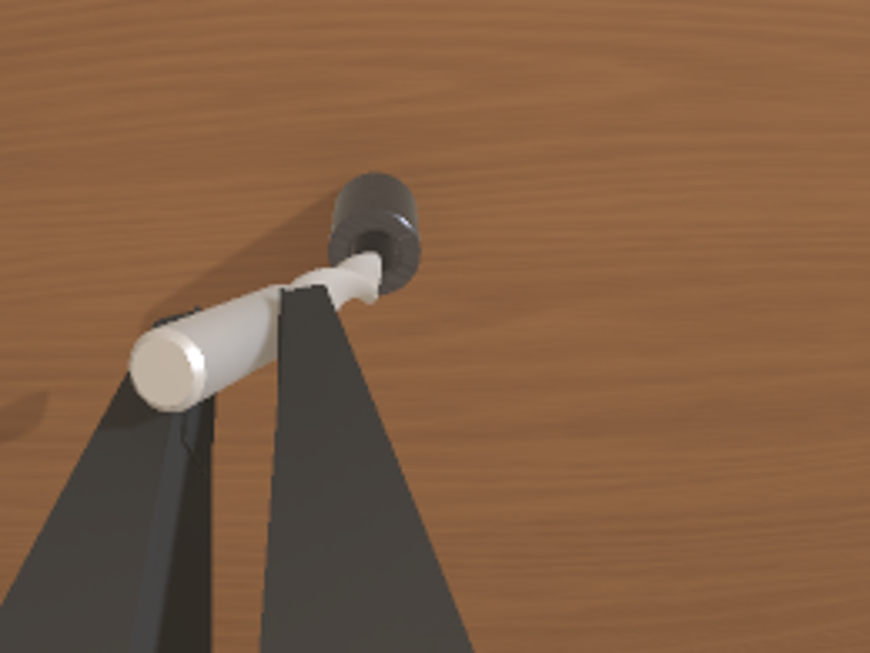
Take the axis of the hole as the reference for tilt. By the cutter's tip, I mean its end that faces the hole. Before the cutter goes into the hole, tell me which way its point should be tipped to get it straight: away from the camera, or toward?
Toward
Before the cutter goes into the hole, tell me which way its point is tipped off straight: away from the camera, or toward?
Away
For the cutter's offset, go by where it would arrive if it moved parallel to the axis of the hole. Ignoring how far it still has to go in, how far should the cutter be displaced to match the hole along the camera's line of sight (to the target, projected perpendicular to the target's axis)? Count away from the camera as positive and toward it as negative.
+3.9 mm
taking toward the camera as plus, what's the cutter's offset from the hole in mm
+3.9 mm
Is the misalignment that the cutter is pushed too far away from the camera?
No
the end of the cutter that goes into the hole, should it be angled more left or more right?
left
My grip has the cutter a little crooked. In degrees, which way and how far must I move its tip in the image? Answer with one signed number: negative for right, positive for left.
16°
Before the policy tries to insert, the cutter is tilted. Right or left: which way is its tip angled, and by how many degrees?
Right, 16 degrees
